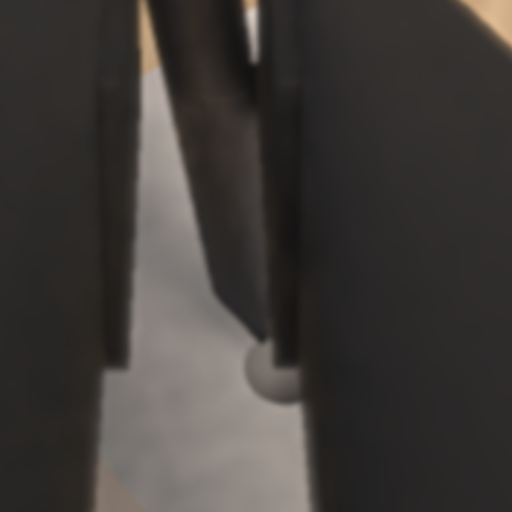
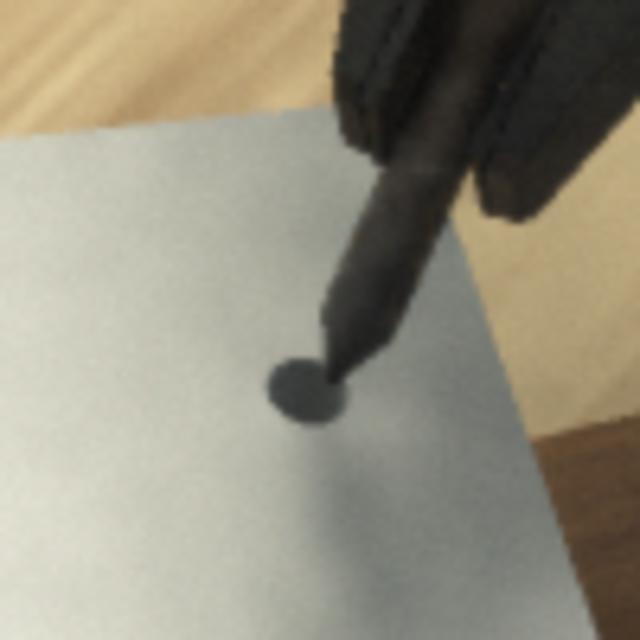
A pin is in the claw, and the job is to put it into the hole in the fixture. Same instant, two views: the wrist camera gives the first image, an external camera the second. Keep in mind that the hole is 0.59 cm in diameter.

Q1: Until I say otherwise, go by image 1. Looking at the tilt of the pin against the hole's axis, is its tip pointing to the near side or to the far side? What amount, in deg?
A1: far side, 1.7°

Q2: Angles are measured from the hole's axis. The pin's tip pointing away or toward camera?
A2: away
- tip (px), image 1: (262, 339)
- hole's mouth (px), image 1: (285, 368)
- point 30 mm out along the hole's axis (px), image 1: (310, 112)
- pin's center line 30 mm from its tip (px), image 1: (211, 81)
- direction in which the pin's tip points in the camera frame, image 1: [0.12, 0.63, 0.76]
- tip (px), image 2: (331, 381)
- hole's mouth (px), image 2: (307, 391)
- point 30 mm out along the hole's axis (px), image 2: (352, 132)
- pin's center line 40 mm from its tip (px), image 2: (472, 63)
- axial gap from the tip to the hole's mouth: 3.0 mm
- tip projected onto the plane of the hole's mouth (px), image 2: (326, 407)
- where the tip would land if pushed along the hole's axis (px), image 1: (260, 361)
